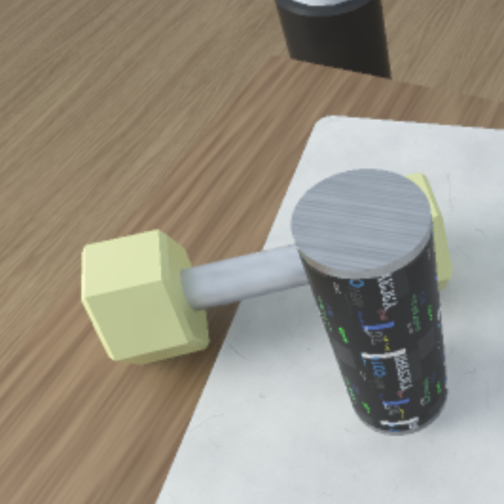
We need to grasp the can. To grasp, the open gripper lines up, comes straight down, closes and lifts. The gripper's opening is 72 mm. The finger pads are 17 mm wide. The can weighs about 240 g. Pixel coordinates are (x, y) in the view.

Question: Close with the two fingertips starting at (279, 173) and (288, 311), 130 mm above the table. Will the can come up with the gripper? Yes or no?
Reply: No
